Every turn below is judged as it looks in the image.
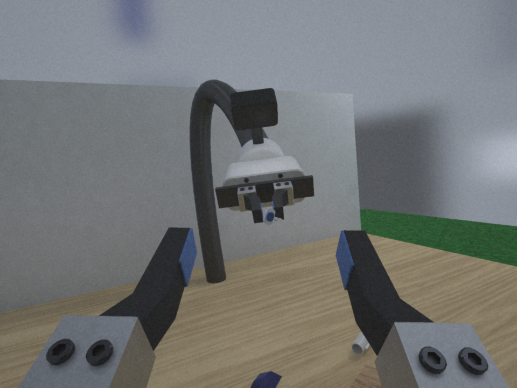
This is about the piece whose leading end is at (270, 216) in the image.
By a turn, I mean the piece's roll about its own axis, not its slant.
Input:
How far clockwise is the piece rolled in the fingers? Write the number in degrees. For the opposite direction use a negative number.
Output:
23
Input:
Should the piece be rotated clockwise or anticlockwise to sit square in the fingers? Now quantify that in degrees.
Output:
Anticlockwise, 23 degrees
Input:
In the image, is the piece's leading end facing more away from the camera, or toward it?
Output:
Toward
